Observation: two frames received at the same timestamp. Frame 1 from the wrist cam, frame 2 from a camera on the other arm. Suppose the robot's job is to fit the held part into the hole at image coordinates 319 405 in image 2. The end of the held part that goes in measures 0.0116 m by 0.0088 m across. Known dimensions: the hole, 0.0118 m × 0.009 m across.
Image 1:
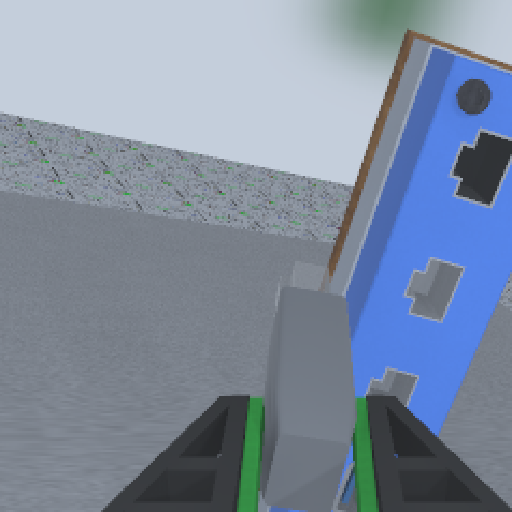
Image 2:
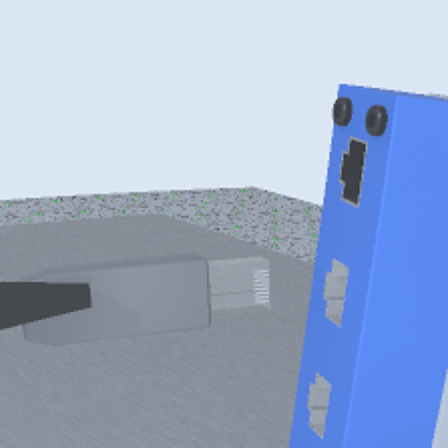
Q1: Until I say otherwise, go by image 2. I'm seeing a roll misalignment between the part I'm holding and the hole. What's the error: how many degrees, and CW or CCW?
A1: 6.3° CCW

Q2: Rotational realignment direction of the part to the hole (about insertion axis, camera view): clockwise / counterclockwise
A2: clockwise

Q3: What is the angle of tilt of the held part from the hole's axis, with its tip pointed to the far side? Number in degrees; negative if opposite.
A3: -3.2

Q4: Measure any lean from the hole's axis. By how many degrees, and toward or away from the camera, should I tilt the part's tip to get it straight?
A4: 3.2 degrees, away from the camera.

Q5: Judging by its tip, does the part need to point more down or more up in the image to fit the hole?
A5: down

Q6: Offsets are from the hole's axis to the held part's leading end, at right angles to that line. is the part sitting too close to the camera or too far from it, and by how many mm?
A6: too far from the camera, 18.0 mm

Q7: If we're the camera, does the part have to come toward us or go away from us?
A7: toward us

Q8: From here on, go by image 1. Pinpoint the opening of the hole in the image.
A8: (393, 396)

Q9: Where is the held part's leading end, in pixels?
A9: (306, 290)

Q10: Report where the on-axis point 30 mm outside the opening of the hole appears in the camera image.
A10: (417, 472)

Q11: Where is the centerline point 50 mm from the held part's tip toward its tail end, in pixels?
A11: (305, 449)

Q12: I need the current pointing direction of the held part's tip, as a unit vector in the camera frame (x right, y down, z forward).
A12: [0.00, -0.56, 0.83]

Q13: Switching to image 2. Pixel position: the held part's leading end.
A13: (266, 283)

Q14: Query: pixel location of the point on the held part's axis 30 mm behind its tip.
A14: (137, 296)

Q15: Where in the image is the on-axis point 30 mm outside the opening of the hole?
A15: (184, 409)

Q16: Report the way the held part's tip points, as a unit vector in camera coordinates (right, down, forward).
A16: [0.95, -0.12, 0.29]

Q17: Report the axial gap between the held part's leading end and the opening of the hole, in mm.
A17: 5.2 mm

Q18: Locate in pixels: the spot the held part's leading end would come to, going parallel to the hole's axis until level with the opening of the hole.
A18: (287, 283)

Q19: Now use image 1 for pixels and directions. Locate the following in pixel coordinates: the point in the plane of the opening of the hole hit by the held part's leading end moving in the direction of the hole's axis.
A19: (304, 281)

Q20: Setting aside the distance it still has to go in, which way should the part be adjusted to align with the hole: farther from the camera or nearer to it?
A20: Farther

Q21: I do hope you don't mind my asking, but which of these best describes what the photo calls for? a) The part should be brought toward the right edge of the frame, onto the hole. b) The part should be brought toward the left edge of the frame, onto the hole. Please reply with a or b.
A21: a

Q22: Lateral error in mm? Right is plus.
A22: -12.0 mm
